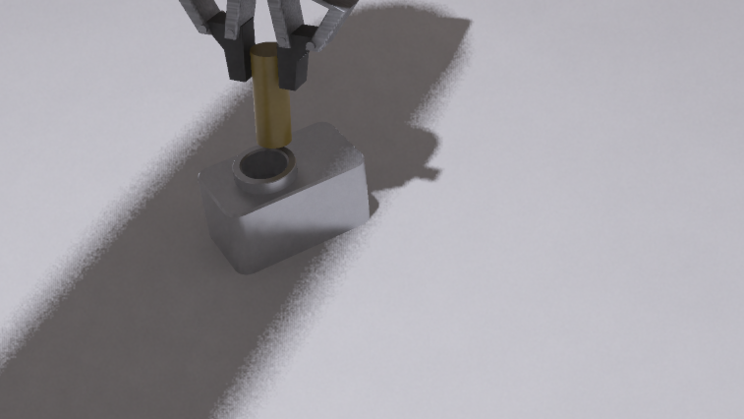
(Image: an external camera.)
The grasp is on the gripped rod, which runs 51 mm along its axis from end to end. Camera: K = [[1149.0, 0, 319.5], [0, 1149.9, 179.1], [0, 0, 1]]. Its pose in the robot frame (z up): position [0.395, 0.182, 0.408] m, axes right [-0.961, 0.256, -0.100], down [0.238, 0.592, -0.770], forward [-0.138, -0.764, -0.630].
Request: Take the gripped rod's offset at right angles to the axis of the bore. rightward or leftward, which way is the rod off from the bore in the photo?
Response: rightward

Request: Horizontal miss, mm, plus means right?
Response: 7.0 mm

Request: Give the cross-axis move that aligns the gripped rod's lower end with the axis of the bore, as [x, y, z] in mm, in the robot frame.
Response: [8.6, 11.9, 0.0]

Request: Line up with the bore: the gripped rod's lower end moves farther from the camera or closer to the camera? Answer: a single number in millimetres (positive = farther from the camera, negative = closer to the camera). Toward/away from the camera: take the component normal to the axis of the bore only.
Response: -12.9
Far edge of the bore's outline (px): (262,149)
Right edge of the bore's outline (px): (286,159)
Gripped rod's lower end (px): (274,139)
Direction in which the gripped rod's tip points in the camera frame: [0.03, 0.86, 0.51]

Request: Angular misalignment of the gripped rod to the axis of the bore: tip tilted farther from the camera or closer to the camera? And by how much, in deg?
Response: 8° closer

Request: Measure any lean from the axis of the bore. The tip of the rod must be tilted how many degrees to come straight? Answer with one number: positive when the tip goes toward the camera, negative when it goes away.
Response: -8°
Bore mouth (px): (264,163)

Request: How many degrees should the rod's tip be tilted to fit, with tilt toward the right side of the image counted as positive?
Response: 5°

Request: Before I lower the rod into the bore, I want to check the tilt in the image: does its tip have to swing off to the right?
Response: Yes
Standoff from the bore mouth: 4.1 mm

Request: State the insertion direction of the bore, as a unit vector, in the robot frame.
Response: [0.00, 0.00, -1.00]

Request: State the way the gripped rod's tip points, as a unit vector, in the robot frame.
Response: [0.10, 0.13, -0.99]
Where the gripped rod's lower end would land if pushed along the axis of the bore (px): (275,146)
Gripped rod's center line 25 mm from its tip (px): (271,96)
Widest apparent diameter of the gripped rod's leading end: 36 px
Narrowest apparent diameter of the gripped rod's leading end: 17 px

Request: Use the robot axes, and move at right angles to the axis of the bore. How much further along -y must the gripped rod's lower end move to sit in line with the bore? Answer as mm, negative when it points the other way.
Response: -11.9
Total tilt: 10°
